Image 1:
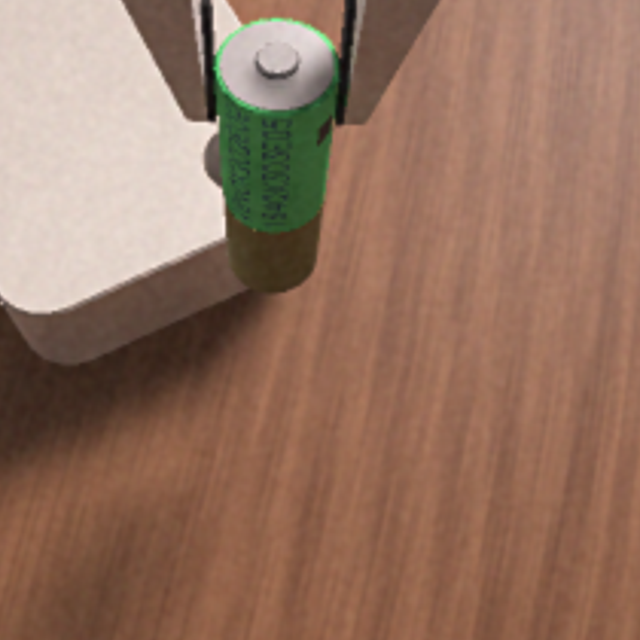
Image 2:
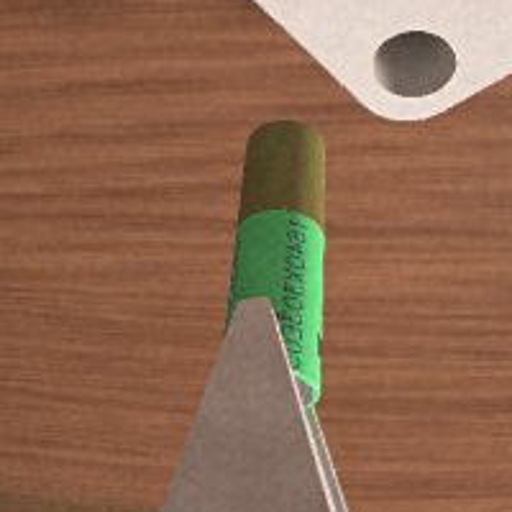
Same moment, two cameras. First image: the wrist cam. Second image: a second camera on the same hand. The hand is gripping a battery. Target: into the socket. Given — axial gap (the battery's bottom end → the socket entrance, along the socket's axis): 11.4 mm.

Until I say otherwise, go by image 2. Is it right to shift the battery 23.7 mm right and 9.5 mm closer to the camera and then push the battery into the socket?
Yes. It's already straight, so go ahead.
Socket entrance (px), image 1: [245, 157]
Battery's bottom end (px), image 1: [272, 253]
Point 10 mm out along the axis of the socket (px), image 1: [244, 127]
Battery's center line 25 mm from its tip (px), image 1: [274, 174]
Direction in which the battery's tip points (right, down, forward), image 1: [0.01, 0.24, 0.97]
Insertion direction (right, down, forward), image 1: [0.01, 0.24, 0.97]
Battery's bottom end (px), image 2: [285, 148]
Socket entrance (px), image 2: [414, 65]
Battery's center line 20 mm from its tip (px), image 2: [279, 232]
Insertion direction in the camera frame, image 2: [0.06, -0.72, 0.69]
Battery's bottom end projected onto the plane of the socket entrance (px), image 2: [288, 106]
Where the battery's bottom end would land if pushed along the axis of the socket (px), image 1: [271, 282]
